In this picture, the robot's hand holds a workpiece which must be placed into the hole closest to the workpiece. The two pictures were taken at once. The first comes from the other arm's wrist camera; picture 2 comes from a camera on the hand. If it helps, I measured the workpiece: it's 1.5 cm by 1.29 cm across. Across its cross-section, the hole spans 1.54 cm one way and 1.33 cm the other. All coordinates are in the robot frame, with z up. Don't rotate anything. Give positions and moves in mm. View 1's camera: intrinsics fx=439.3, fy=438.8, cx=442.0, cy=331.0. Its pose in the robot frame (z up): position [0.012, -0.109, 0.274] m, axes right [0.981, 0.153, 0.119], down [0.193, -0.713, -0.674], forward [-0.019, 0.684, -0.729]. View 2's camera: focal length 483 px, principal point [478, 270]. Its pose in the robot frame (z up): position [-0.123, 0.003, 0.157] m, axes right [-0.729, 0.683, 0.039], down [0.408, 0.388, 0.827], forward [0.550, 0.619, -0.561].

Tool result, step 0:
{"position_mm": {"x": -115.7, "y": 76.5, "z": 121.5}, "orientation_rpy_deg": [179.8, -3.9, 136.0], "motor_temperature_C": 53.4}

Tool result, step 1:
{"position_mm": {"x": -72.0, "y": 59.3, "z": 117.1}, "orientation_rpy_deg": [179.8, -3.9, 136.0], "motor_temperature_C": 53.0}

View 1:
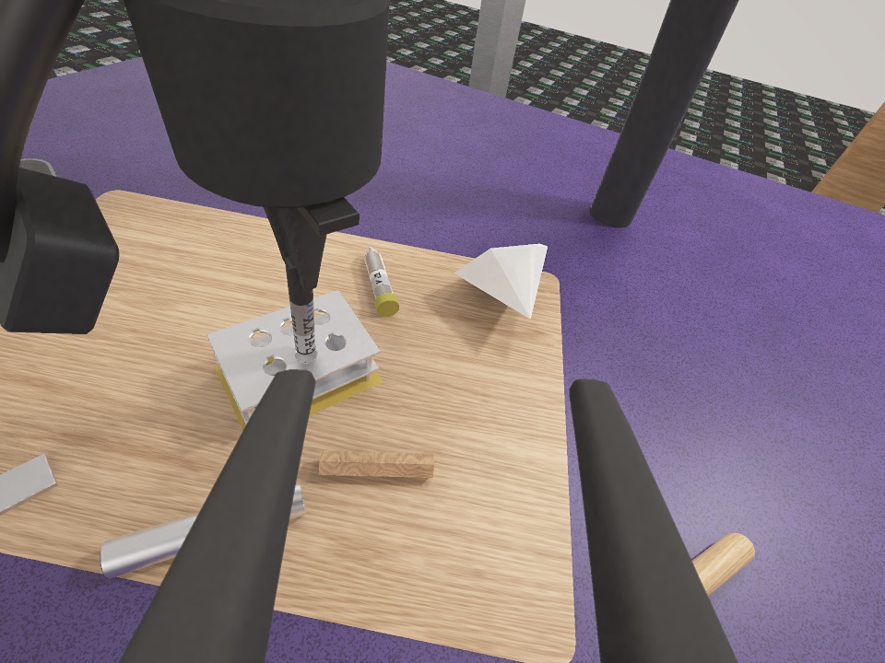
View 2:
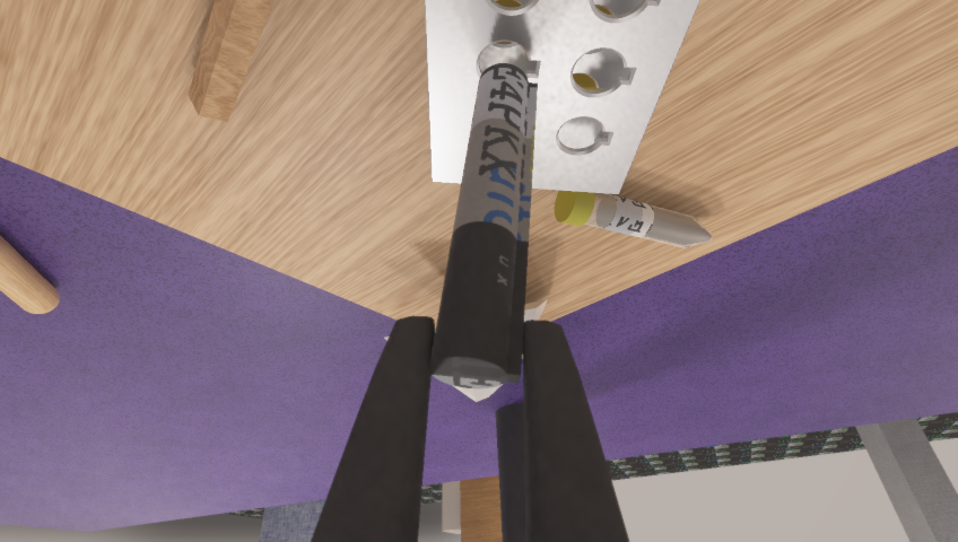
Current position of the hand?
{"x": -72.0, "y": 59.3, "z": 117.1}
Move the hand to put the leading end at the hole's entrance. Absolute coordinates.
{"x": -72.5, "y": 59.6, "z": 108.9}
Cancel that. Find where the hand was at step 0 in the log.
{"x": -115.7, "y": 76.5, "z": 121.5}
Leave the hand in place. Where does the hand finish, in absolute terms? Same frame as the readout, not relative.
{"x": -72.0, "y": 59.3, "z": 117.1}
